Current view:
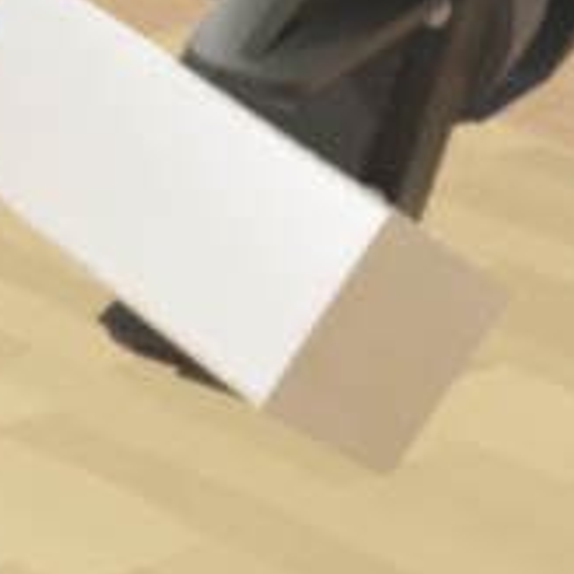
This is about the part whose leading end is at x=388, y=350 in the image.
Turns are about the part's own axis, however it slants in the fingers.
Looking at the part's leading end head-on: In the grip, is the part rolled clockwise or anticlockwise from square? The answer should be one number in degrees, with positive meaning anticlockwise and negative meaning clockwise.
-22

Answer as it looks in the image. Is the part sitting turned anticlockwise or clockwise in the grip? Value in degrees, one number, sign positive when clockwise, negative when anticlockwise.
+22
